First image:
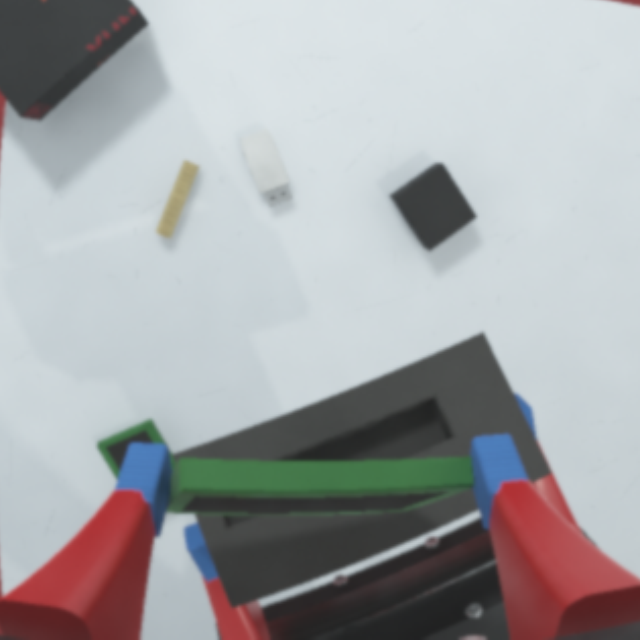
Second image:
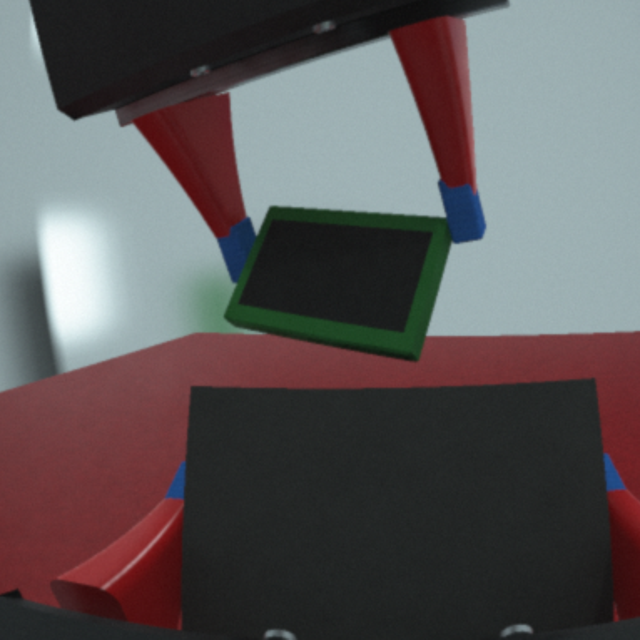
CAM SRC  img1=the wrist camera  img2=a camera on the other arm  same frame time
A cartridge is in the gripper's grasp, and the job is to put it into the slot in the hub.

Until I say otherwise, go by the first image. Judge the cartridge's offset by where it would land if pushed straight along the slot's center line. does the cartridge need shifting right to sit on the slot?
yes
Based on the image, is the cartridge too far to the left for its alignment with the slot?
Yes
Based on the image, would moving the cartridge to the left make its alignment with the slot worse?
Yes
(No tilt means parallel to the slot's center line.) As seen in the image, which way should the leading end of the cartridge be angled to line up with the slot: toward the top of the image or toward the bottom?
top
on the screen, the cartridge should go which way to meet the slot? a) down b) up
b
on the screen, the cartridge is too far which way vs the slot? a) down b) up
a
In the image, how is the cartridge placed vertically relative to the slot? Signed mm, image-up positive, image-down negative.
-10.6 mm
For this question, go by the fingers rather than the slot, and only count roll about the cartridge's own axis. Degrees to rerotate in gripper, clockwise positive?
+2°
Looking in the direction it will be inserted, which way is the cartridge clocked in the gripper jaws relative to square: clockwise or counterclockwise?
Counterclockwise
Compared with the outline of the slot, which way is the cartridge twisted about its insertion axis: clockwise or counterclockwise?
It's twisted clockwise.
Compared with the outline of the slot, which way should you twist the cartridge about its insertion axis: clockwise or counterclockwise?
Twist it counterclockwise.
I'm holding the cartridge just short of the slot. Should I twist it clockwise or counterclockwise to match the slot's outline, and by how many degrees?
Counterclockwise, 20 degrees.
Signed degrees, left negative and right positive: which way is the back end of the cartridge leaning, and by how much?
+16°
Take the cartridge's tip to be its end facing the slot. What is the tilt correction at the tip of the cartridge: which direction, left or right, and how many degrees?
Right, 16°
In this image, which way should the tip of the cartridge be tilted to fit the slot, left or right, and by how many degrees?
Right, 16 degrees
